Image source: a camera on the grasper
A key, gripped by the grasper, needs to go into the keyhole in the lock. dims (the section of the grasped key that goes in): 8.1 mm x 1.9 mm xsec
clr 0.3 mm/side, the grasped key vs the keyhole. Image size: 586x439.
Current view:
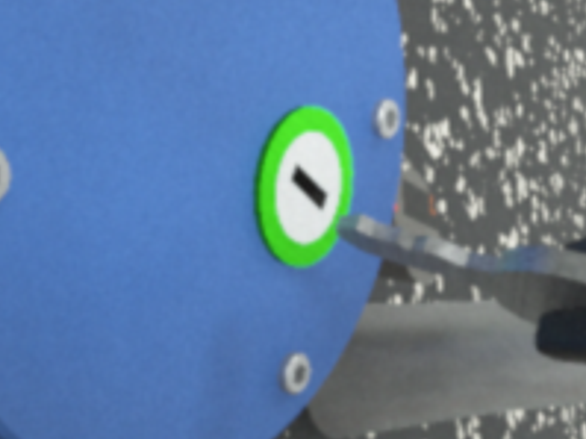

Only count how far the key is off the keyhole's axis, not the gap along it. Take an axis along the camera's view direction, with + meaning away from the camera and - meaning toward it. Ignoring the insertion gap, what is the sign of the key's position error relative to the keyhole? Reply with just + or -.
-
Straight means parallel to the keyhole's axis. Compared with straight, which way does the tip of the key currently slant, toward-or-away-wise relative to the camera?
Toward the camera
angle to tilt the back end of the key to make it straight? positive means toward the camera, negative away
+18°
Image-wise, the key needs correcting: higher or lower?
Higher
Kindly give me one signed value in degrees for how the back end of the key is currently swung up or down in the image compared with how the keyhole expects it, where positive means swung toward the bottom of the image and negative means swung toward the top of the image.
+10°
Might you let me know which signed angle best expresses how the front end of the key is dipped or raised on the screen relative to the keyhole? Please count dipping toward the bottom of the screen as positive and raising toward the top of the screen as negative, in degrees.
-10°
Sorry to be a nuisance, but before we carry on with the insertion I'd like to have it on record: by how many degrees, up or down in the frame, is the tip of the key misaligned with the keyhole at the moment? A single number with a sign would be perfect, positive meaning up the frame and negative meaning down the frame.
+10°
